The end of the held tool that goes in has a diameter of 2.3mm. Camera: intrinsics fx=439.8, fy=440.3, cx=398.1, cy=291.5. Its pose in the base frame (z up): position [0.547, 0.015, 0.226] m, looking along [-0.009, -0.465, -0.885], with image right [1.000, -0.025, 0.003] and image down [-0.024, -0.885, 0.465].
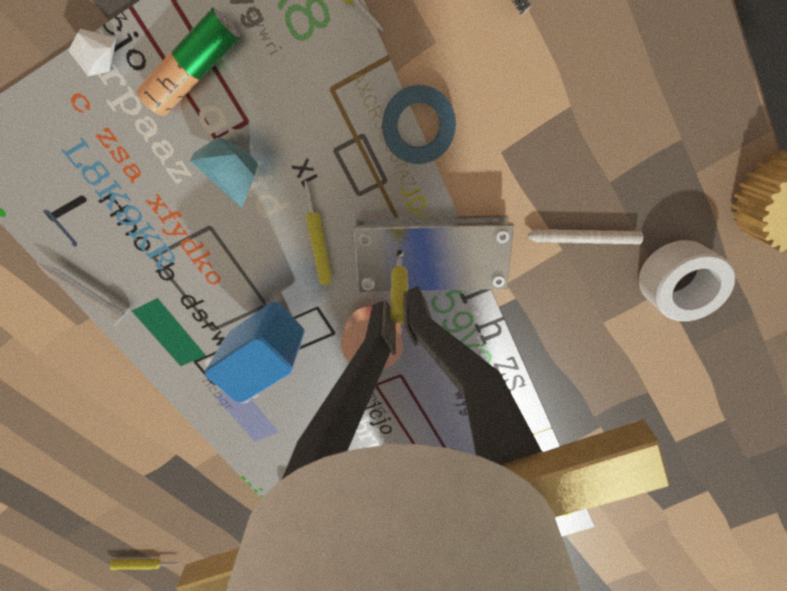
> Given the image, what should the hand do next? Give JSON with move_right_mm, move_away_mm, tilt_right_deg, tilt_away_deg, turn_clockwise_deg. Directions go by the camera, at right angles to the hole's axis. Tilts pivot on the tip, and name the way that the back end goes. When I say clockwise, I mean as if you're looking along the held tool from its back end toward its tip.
{"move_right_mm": 0.1, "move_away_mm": 0.2, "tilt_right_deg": 0, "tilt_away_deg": 0, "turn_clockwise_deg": 0}

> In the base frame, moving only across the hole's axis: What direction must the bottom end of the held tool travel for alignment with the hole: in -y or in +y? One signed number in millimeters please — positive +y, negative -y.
-0.2

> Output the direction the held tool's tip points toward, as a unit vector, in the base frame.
[0.00, 0.00, -1.00]

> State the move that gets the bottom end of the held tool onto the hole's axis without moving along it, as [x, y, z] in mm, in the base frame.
[0.1, -0.2, 0.0]

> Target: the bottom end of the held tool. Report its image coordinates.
(399,257)

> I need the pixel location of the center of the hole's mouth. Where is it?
(399,253)

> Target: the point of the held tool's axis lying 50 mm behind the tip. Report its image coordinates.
(399,307)

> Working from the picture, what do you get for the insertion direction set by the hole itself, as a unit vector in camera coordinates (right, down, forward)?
[0.00, -0.47, 0.89]

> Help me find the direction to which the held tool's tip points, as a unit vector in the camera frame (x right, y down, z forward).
[0.00, -0.47, 0.89]

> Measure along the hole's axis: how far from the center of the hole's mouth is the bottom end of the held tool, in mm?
6.3 mm

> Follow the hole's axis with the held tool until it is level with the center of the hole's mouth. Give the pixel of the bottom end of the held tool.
(399,252)

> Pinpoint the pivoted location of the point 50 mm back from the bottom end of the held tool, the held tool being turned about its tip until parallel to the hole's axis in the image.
(399,307)

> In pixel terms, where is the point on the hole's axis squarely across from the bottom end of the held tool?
(399,257)
